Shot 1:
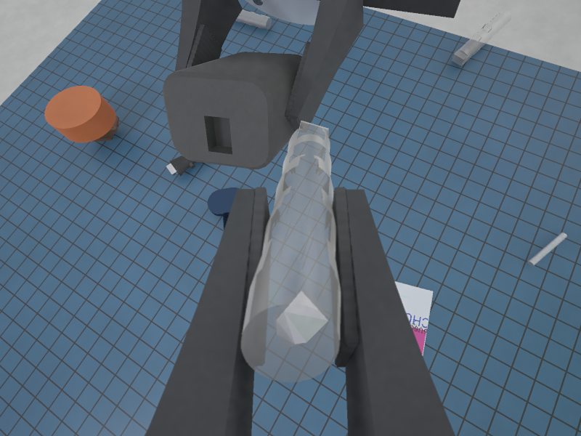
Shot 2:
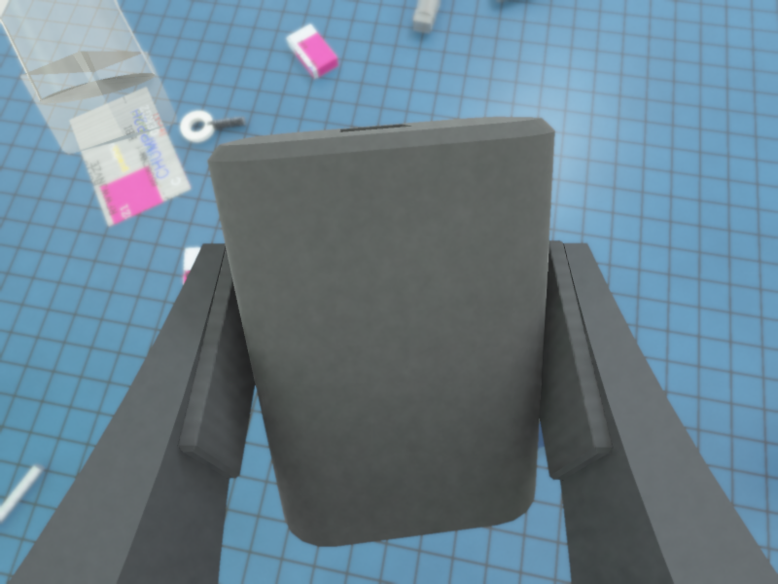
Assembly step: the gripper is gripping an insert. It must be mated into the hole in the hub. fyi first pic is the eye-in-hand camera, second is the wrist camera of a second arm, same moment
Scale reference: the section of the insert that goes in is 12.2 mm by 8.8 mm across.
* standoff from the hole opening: 1 mm
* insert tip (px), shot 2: (126, 137)
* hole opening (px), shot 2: (373, 127)
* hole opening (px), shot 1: (218, 135)
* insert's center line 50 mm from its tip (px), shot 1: (301, 223)
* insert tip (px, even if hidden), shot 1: (309, 142)
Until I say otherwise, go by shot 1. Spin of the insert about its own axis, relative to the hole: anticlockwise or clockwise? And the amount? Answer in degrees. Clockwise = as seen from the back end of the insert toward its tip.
clockwise, 14°
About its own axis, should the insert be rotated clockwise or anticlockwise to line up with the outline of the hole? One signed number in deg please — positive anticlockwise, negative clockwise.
14
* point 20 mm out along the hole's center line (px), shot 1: (187, 156)
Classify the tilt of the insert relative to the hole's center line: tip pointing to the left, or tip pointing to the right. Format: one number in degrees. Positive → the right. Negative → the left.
-12
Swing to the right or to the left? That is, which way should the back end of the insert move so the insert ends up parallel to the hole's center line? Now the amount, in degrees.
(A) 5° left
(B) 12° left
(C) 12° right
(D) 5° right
B
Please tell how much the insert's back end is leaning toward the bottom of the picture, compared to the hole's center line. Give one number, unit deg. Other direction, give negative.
-2
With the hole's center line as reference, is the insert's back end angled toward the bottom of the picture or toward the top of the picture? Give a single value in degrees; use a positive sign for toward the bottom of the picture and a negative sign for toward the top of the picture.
-2
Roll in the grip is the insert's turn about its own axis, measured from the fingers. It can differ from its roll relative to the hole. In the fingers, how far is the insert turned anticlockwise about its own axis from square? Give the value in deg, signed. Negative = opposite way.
-15
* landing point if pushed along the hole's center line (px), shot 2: (129, 148)
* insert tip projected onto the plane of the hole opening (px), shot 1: (310, 141)
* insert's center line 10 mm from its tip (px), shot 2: (84, 55)
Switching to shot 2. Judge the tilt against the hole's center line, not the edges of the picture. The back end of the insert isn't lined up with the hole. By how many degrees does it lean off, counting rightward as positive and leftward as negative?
-12°
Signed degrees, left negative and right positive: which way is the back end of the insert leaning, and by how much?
-12°
